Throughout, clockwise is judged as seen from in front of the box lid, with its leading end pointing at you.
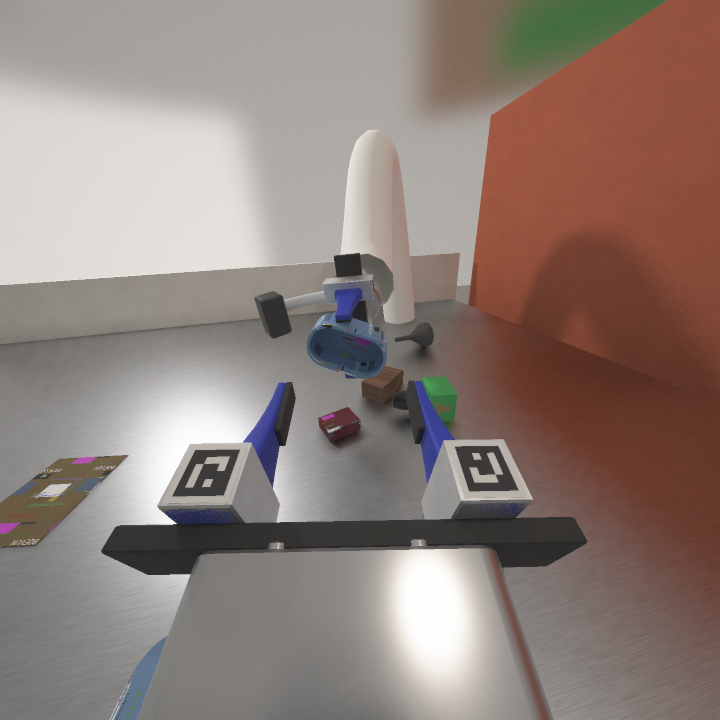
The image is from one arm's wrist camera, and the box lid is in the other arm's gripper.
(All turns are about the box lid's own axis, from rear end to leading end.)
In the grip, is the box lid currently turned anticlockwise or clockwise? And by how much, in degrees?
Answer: Clockwise, 24°

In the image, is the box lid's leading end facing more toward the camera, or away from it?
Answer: Toward

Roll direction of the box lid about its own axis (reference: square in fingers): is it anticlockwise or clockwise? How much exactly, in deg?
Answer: Clockwise, 24°
